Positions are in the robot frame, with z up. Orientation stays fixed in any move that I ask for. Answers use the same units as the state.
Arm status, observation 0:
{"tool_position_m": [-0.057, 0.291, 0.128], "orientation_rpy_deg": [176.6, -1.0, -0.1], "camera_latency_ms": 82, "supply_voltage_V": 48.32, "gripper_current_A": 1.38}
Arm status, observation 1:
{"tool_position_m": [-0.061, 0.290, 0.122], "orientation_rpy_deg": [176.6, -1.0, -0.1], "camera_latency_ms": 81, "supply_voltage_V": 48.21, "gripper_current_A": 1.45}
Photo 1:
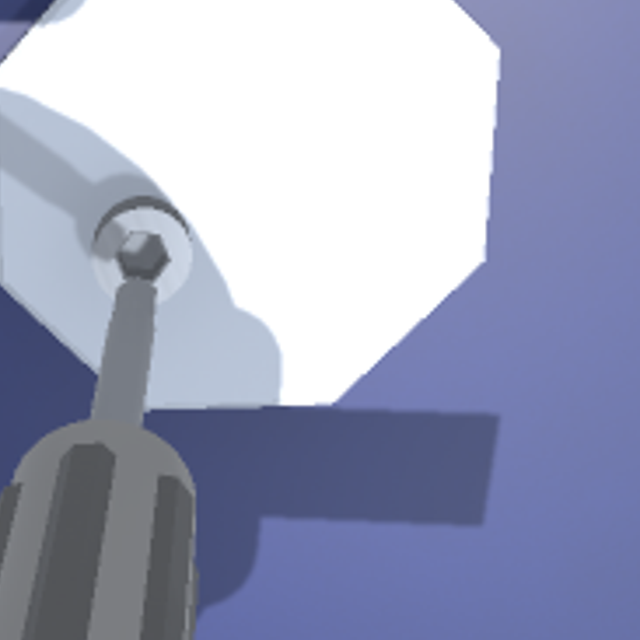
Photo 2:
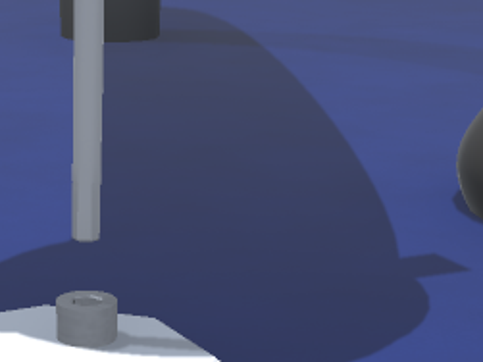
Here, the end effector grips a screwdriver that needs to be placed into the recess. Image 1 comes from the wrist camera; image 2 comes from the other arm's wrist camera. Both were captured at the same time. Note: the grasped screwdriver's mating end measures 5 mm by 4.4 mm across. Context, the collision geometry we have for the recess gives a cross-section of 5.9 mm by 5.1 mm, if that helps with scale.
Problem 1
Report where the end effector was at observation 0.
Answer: [-0.057, 0.291, 0.128]
